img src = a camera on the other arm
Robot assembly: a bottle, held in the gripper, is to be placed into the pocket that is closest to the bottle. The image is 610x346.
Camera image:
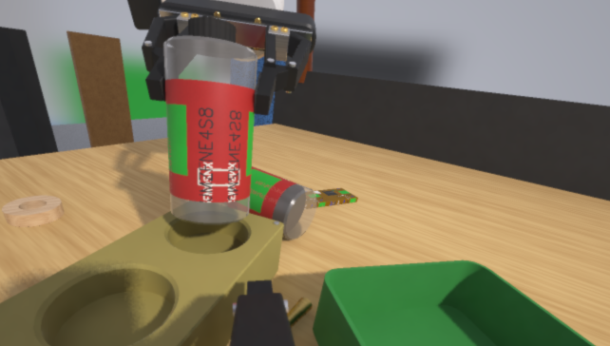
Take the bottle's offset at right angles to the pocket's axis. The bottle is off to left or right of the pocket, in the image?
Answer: Right
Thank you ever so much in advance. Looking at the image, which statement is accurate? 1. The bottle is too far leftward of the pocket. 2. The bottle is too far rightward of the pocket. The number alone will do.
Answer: 2
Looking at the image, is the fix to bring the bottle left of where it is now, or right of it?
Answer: The fix is to bring it left.
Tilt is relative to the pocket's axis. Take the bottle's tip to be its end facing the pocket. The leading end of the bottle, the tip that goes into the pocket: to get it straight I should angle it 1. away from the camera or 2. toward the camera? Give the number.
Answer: 1
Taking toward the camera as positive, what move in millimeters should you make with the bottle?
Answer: 8 mm
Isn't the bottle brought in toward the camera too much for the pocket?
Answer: No
